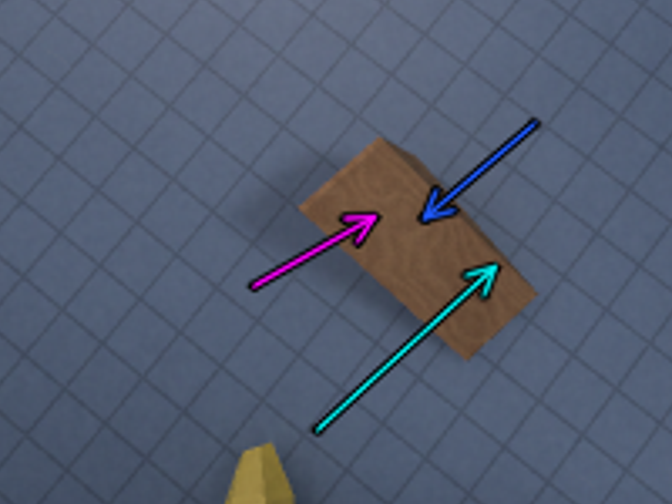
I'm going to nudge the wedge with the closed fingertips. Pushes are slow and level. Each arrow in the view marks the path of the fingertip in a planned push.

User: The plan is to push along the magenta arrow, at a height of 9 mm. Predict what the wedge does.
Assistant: It slides, and turns clockwise by about 45° (seen from above).
